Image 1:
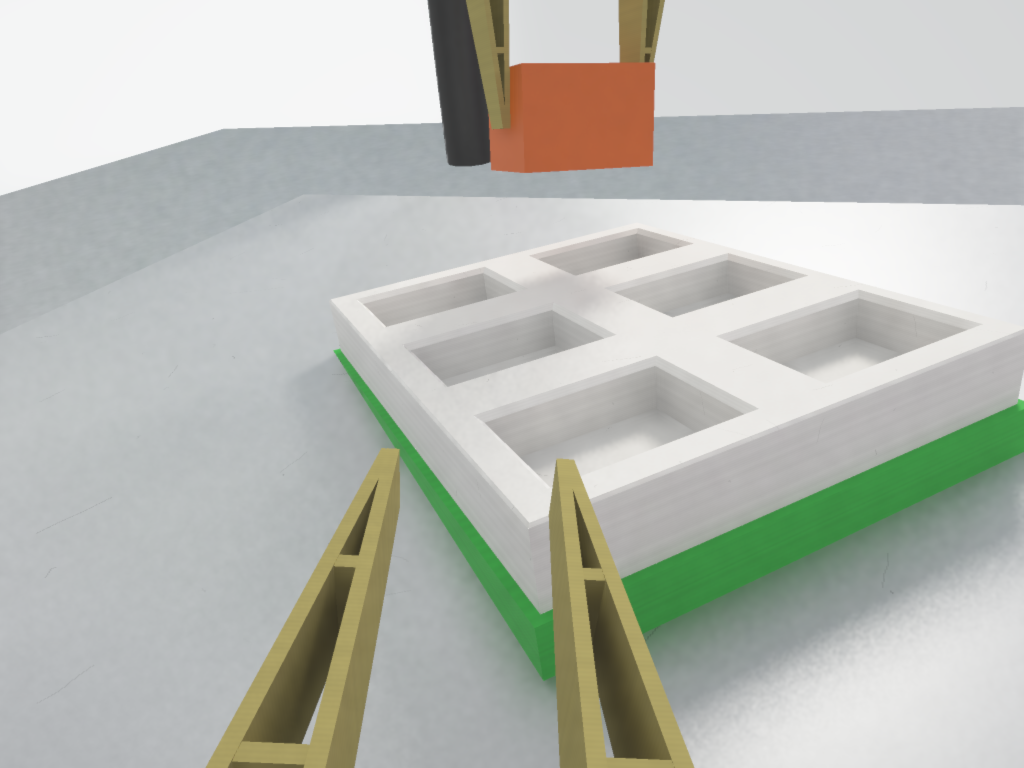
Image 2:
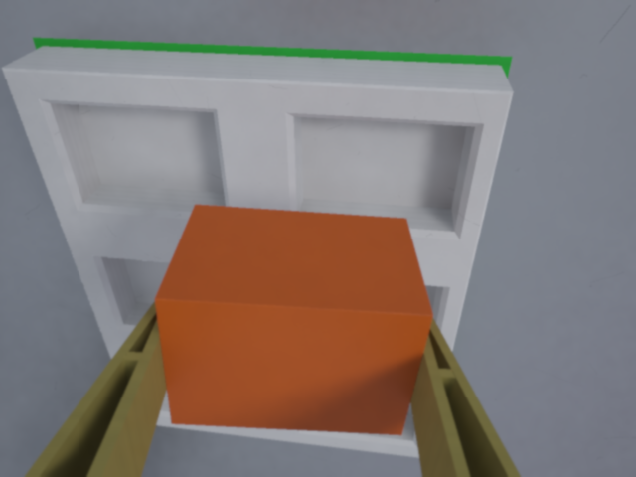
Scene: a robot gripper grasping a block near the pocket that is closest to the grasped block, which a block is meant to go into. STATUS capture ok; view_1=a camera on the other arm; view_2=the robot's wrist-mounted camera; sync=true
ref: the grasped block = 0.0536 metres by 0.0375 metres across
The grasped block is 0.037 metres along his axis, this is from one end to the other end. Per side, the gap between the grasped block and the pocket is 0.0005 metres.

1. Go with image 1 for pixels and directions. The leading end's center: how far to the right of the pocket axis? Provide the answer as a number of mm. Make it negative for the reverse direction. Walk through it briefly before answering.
Leading end at (569, 168), pocket at (609, 249)
Gap along the axis ≈ 39.2 mm
Pushed straight in, it lands at (578, 263)
Its miss has a component of 32.0 px to the left
Scale that way ≈ 2.34 px/mm
Offset = 32.0 / 2.34 = 13.7 mm
Answer: -13.7

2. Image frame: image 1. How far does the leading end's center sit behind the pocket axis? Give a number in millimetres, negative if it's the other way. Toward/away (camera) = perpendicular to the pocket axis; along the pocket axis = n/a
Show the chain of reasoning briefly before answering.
Image 1: leading end at (569, 168), pocket at (609, 249)
Image 2: leading end at (297, 270), pocket at (378, 180)
Let g be the gap along the axis, d the offset away from image 1's camera, and s the offset to the right in image 1
s ≈ -13.7 mm
In image 1 it looks 33.4 mm out along the axis: 0.96 g + 0.27 d + 0.01 s = 33.4
In image 2 it looks 25.8 mm out along the axis: 0.5 g - 0.75 d + 0.43 s = 25.8
Solving: g = 39.4 mm, d = -16.0 mm
Answer: -16.0

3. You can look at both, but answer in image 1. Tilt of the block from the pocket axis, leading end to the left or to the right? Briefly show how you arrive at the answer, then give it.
Leading end at (569, 168)
30 mm back along its center line: (568, 87)
If it were straight, that would be at (562, 88)
The difference has a component of 6.2 px to the right
At about 2.62 px/mm, that's 6.2 / 2.62 = 2.4 mm
Its back end leans asin(2.4 / 30) = 5° that way, so its leading end points to the left
Answer: Left

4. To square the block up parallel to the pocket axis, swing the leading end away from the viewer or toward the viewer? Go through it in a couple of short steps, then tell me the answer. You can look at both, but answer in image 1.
If it were straight, the block would be seen about 81° from end-on
It's seen about 88° from end-on
Its back end leans 88 - 81 = 7° away from the viewer, so its leading end points toward the viewer
Answer: Away

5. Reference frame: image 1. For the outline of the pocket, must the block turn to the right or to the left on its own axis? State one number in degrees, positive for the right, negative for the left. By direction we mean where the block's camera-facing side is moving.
4
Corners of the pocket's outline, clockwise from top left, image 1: (534, 255), (636, 229), (687, 243), (577, 273)
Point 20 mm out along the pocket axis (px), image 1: (606, 204)
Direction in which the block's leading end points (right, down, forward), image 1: [0.04, 0.95, 0.32]
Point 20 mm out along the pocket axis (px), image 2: (375, 215)
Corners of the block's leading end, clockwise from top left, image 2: (195, 203), (406, 217), (385, 326), (202, 316)
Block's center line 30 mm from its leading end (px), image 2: (292, 350)
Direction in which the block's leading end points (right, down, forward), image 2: [0.00, -0.55, 0.84]
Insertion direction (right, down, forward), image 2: [0.13, -0.59, 0.79]
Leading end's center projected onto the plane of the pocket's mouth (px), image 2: (317, 194)

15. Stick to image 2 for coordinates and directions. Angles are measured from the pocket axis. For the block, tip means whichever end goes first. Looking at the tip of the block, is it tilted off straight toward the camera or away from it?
Away
